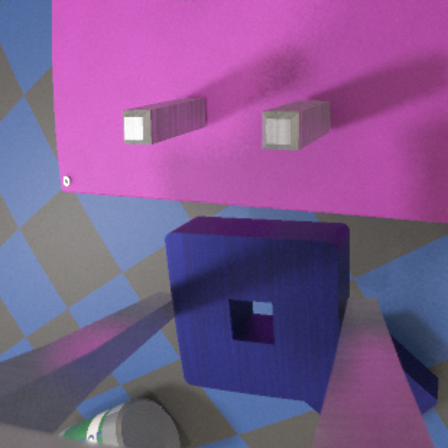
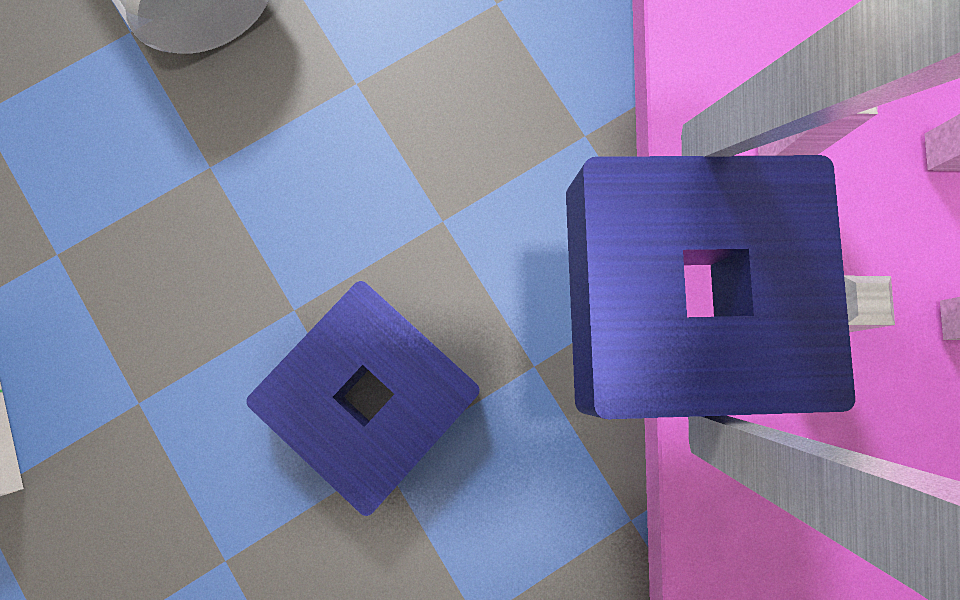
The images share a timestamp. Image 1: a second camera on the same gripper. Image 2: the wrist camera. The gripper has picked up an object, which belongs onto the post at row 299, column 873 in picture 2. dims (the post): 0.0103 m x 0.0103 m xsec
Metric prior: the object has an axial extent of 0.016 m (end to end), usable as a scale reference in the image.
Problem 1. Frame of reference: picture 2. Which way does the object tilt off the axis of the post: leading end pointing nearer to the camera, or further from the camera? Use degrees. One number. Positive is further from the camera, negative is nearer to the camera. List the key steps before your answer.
Leading end at [683, 294]
10 mm back along its center line: [704, 287]
If it were straight, that would be at [701, 286]
The difference has a component of 2.1 px further from the camera
At about 5.67 px/mm, that's 2.1 / 5.67 = 0.4 mm
Its rear end leans asin(0.4 / 10) = 2° that way, so its leading end points nearer to the camera
Answer: -2

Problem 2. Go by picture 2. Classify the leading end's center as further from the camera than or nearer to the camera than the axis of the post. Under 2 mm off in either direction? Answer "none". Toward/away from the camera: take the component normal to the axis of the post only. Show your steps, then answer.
Picture 2: leading end at [683, 294], post at [873, 299]
Picture 1: leading end at [271, 296], post at [278, 131]
Let g be the gap along the axis, d the offset away from picture 2's camera, and s the offset downward in picture 2
s ≈ -11.6 mm
In picture 2 it looks -29.5 mm out along the axis: 0.53 g + 0.84 d + 0.06 s = -29.5
In picture 1 it looks 39.1 mm across the axis (down is positive): -0.99 d + 0.13 s = 39.1
Solving: g = 10.7 mm, d = -41.0 mm
Answer: nearer

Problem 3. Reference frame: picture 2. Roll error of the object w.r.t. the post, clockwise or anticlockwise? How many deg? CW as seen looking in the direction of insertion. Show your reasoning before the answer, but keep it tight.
Across its leading end, its midline runs from [676, 183] to [690, 410]
Matched to the post, that would run from [679, 183] to [687, 410]
So it's rolled about 2° anticlockwise
Answer: anticlockwise, 2°

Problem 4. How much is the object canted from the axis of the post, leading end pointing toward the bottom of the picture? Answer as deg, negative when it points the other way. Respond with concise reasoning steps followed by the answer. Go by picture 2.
Leading end at [683, 294]
10 mm back along its center line: [704, 287]
If it were straight, that would be at [701, 286]
The difference has a component of 1.9 px toward the bottom of the picture
At about 5.79 px/mm, that's 1.9 / 5.79 = 0.3 mm
Its rear end leans asin(0.3 / 10) = 2° that way, so its leading end points toward the top of the picture
Answer: -2
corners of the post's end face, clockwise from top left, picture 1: [266, 118], [290, 119], [290, 144], [266, 143]
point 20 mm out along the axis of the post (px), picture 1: [249, 144]
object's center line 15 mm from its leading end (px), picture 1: [252, 320]
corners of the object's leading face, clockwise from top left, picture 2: [565, 184], [785, 182], [803, 407], [575, 414]
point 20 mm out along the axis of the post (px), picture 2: [941, 283]
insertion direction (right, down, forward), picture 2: [-0.02, 0.14, 0.99]
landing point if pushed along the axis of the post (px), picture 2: [666, 302]
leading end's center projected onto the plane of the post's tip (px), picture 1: [283, 280]
